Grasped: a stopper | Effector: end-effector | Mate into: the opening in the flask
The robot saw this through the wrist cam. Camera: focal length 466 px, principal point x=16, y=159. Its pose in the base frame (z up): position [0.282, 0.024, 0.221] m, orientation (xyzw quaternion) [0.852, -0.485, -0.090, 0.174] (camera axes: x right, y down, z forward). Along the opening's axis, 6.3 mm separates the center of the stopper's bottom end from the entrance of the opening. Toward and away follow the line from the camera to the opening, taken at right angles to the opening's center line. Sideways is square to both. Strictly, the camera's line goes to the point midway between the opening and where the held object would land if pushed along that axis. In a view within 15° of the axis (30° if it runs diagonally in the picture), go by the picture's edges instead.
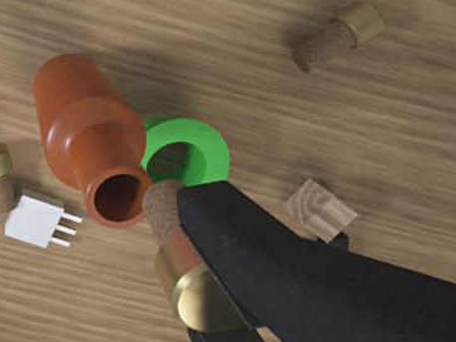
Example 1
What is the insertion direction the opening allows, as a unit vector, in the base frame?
[0.00, 0.00, -1.00]

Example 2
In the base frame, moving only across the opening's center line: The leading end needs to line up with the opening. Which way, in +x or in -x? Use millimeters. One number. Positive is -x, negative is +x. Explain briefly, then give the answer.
Move right ≈ -9.4 mm, along [0.89, -0.46, 0.00]
Move away from the camera ≈ -2.8 mm, along [-0.46, -0.89, 0.00]
x: -9.4 × 0.89 + -2.8 × -0.46 = -7.1 mm
So: 7.1

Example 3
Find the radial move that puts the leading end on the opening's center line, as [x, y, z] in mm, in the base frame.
[-7.1, 6.8, 0.0]

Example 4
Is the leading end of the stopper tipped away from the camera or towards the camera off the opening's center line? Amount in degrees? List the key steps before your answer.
If it were straight, the stopper would be seen about 33° from end-on
It's seen about 38° from end-on
Its back end leans 38 - 33 = 5° away from the camera, so its leading end points towards the camera
So: 5° towards

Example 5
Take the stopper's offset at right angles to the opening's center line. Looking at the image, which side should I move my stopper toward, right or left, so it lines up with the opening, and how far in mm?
Left, 9.4 mm

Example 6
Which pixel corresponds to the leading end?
x=166, y=200

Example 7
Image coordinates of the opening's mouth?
x=120, y=198

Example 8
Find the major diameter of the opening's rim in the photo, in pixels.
55

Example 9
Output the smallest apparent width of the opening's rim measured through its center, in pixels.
47

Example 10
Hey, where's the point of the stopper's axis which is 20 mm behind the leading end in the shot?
x=197, y=253

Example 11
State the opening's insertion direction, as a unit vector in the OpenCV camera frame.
[-0.02, -0.38, 0.92]

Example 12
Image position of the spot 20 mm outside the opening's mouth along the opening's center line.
x=141, y=241

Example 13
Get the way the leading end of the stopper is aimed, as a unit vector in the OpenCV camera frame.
[-0.03, -0.46, 0.89]

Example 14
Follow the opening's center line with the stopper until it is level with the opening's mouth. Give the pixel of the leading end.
x=158, y=189

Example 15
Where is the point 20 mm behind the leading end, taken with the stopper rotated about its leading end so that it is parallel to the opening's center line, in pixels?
x=197, y=246
